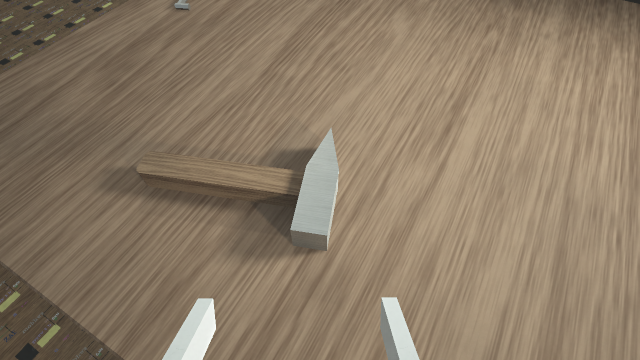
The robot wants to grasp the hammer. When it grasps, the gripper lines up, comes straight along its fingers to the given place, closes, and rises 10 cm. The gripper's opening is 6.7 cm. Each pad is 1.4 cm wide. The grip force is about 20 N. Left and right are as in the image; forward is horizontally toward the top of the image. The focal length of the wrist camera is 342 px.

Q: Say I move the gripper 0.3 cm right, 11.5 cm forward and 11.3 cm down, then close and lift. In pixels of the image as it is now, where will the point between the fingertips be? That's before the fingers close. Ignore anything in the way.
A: (314, 208)

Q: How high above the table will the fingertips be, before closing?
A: 1.2 cm

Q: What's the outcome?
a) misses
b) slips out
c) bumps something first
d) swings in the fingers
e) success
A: e

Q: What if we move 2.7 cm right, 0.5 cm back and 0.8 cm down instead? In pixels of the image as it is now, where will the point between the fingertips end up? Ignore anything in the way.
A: (362, 327)

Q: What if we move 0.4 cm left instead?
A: (288, 310)

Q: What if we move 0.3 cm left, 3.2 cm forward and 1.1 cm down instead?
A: (296, 248)

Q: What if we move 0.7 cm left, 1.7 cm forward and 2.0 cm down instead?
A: (286, 285)

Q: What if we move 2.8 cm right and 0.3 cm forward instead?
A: (366, 302)

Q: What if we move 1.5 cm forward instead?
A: (299, 273)

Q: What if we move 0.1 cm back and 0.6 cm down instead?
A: (298, 316)

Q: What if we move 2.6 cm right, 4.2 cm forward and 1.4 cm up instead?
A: (357, 204)
